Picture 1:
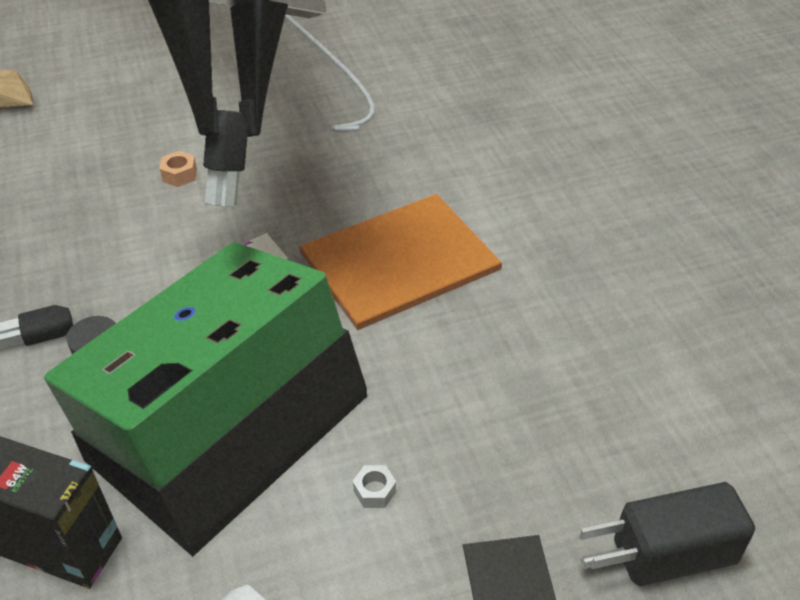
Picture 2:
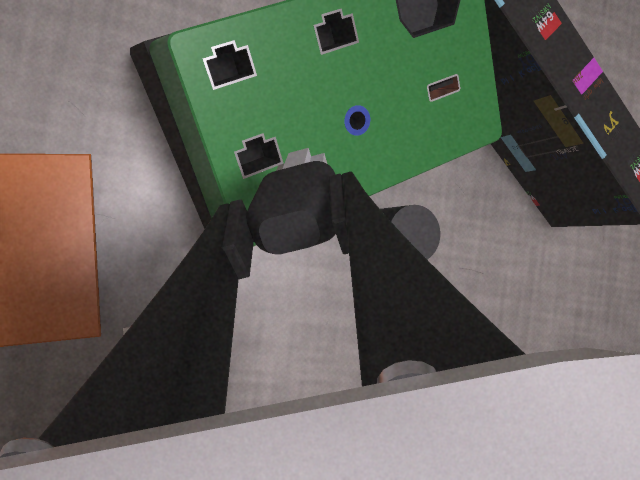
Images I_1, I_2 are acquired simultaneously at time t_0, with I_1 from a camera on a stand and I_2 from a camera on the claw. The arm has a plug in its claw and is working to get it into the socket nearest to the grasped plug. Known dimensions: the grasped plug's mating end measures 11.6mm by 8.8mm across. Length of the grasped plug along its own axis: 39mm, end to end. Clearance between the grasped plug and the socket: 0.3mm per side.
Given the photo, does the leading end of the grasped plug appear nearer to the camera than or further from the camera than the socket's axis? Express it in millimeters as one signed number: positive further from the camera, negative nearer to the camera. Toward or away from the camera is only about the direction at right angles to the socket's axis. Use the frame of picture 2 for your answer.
-0.4
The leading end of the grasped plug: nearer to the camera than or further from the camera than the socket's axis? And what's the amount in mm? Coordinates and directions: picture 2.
Nearer, 0.4 mm
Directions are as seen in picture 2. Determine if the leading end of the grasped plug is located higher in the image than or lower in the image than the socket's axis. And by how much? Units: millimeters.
Higher, 0.6 mm
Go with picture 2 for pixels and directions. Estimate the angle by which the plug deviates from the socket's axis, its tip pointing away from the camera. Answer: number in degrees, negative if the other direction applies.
24
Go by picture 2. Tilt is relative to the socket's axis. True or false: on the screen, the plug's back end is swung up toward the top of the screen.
False
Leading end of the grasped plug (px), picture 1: (220, 204)
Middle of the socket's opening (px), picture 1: (245, 269)
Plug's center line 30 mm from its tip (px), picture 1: (226, 133)
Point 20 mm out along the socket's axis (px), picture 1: (230, 232)
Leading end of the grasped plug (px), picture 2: (305, 171)
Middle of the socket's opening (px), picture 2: (259, 157)
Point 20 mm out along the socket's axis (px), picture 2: (284, 166)
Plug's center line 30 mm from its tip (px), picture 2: (294, 215)
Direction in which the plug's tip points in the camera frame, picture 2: [0.05, -0.40, 0.92]
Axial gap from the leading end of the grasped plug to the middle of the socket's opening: 34.4 mm
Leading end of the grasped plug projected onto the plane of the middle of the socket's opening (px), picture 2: (258, 155)
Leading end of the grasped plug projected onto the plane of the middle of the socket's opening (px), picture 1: (246, 270)
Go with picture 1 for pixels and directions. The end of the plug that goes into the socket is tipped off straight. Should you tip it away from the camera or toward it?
away
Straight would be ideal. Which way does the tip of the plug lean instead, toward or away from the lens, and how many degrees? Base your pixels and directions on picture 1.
Toward the lens, 15°
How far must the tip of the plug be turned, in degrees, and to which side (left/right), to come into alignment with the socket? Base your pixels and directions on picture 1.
25 degrees, right
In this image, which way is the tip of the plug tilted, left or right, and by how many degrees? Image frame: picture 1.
Left, 25 degrees
